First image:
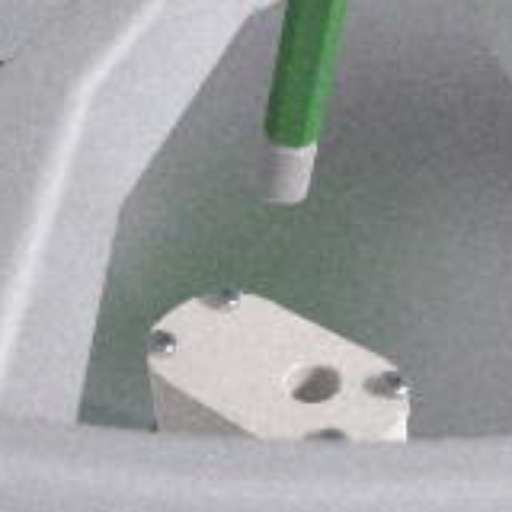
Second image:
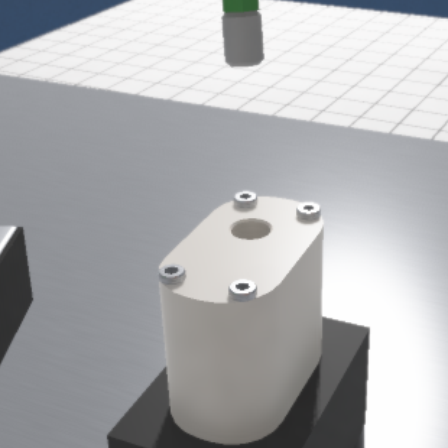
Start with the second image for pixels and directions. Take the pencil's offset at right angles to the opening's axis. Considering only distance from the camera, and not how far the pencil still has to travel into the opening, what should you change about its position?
Move it farther from the camera
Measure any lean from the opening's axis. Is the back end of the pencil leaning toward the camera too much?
No
